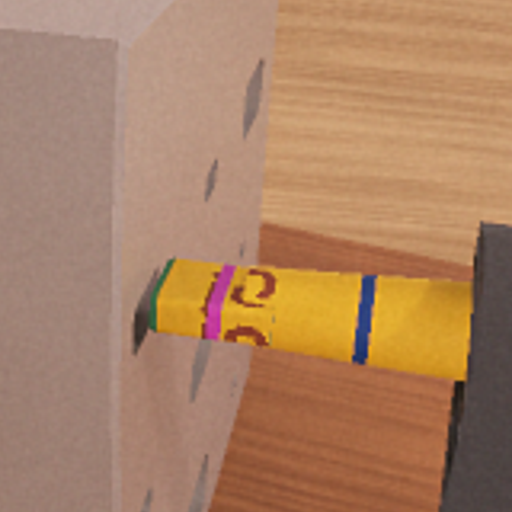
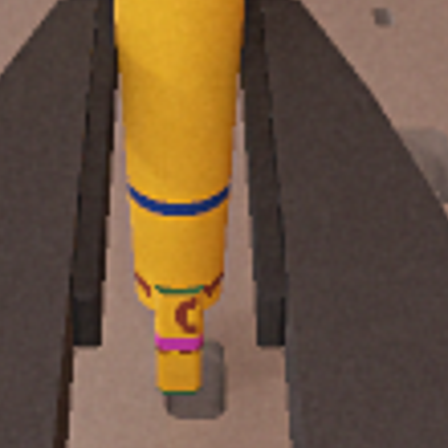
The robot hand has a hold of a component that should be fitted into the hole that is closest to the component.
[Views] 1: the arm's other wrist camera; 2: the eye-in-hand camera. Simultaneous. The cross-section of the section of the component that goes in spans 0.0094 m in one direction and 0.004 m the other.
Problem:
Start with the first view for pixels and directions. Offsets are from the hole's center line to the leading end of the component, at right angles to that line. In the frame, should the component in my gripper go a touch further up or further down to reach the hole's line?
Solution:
down
